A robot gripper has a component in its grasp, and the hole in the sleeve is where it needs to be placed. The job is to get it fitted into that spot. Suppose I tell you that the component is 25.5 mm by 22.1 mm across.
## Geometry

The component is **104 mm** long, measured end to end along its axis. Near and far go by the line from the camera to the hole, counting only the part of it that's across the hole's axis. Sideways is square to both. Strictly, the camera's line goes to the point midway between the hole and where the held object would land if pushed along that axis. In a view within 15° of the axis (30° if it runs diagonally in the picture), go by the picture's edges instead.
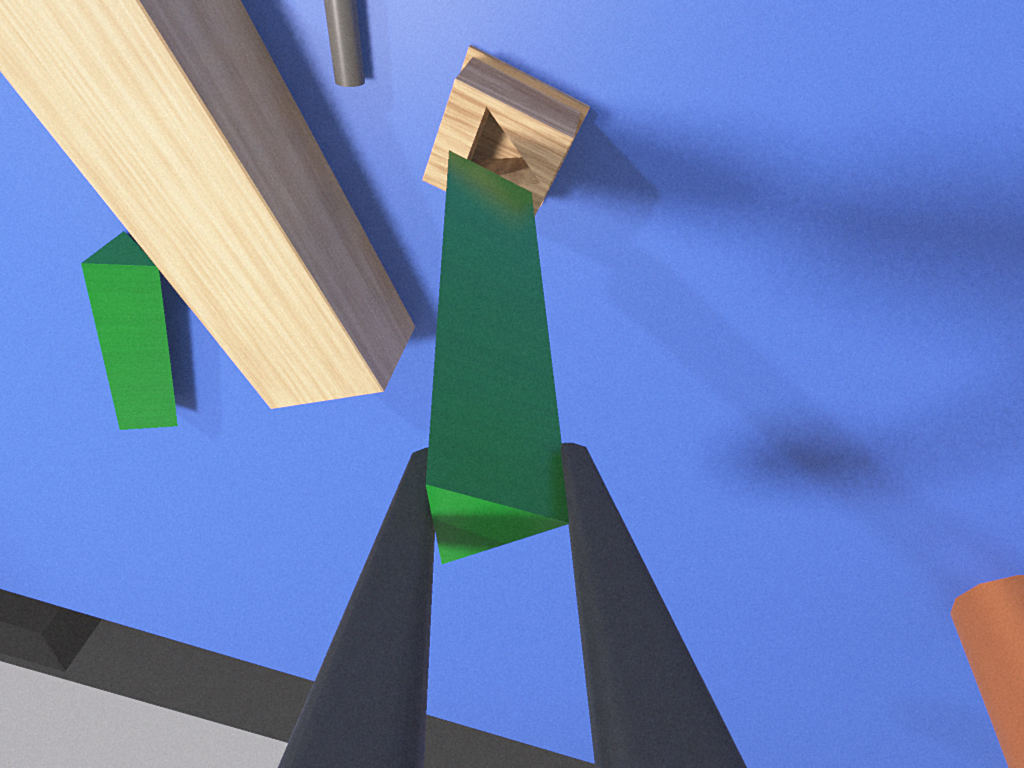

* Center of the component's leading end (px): (479, 193)
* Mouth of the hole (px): (494, 160)
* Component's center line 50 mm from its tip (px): (479, 309)
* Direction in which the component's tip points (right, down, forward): [-0.04, -0.73, 0.68]
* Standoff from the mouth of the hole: 13.9 mm
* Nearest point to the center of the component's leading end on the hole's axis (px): (484, 181)
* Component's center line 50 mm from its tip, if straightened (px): (431, 293)
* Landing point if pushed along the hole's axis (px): (488, 172)

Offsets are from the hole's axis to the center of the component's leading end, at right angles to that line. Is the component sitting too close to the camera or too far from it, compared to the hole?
Too far

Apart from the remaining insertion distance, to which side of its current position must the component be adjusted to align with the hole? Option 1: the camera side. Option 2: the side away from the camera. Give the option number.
1

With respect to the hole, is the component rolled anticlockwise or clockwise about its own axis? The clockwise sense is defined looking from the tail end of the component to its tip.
Anticlockwise

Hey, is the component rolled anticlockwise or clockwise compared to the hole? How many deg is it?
Anticlockwise, 23 deg

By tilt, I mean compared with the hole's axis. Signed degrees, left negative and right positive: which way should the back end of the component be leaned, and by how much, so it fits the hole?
-13°
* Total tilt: 13 deg
